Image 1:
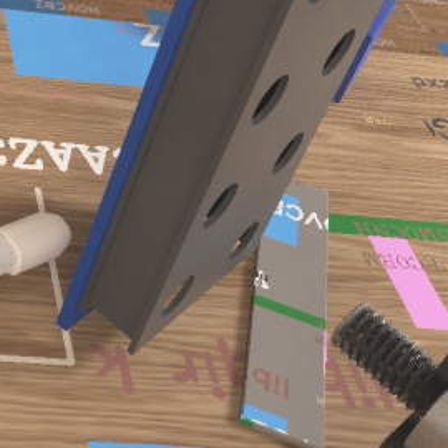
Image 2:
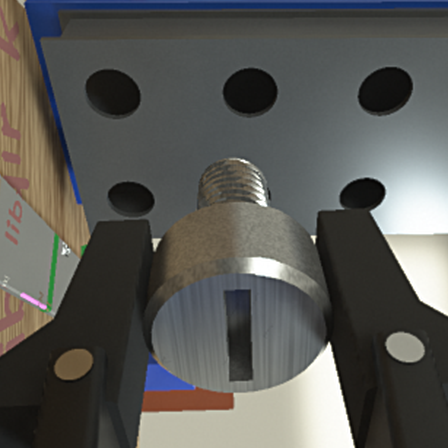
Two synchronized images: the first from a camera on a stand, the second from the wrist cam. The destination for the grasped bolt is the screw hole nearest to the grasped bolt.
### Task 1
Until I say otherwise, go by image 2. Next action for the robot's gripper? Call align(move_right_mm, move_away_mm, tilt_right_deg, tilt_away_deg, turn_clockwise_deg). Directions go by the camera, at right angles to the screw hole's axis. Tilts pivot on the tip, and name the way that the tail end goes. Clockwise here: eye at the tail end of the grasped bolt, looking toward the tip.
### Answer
align(6.5, 1.3, 0, 7, 0)
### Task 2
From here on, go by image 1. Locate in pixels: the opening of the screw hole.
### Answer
[220, 205]
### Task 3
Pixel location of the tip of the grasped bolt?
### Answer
[348, 321]
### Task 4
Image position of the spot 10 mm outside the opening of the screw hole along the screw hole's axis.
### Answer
[249, 226]
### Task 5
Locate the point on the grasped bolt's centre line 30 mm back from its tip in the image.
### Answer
[444, 403]
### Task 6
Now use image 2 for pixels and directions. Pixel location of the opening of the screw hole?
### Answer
[250, 93]
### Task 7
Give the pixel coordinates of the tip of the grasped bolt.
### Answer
[232, 186]
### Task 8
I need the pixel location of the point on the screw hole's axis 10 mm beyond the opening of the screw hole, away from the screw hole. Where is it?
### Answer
[252, 110]
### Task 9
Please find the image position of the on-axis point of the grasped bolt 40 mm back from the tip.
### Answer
[237, 312]
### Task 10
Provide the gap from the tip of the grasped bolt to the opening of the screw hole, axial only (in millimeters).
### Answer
45.6 mm
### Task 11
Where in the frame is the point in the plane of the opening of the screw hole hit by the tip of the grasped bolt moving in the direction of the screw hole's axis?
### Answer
[228, 91]
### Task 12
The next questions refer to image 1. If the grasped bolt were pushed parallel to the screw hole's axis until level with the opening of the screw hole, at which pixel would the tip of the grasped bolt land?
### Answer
[211, 222]
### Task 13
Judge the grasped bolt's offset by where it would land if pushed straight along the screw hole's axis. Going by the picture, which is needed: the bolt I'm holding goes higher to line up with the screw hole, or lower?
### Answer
higher
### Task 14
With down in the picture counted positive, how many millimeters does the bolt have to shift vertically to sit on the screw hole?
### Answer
-5.5 mm
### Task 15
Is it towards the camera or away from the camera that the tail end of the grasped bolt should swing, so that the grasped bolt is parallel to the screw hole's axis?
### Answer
Away
